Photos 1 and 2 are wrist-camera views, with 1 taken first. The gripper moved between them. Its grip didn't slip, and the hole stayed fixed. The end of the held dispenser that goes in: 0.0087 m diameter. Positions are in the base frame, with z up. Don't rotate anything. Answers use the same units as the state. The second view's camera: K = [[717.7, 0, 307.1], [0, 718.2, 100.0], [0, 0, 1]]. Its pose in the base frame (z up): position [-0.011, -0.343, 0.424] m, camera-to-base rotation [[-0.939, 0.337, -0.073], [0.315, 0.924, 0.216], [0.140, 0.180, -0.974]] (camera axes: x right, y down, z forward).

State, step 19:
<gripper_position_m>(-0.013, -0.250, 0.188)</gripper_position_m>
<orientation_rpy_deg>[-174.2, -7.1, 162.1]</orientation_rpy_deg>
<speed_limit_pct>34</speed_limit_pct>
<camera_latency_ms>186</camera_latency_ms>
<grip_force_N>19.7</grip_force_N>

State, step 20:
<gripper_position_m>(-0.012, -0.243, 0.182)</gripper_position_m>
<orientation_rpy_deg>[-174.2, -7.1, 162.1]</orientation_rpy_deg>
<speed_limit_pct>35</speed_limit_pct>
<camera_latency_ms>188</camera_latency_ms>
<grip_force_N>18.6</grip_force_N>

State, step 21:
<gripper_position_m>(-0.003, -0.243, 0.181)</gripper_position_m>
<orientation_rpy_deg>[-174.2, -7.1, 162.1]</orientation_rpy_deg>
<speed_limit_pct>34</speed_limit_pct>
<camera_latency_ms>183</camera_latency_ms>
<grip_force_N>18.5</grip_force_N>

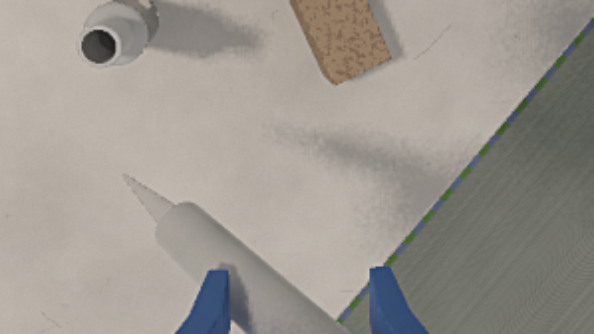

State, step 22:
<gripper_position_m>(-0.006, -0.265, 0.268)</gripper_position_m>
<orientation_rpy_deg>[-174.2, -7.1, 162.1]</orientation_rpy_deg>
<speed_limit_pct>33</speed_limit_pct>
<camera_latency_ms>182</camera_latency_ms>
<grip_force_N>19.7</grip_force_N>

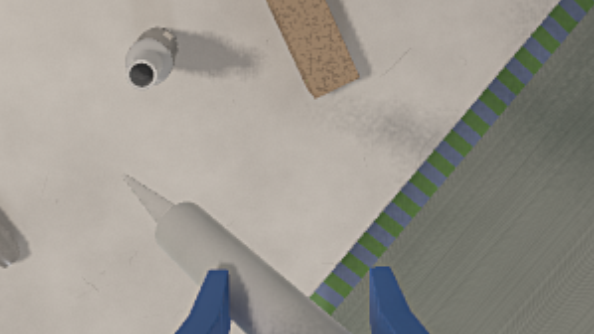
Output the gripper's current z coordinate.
0.268 m

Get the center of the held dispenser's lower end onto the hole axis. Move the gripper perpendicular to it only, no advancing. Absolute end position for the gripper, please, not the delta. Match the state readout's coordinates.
(-0.011, -0.283, 0.268)
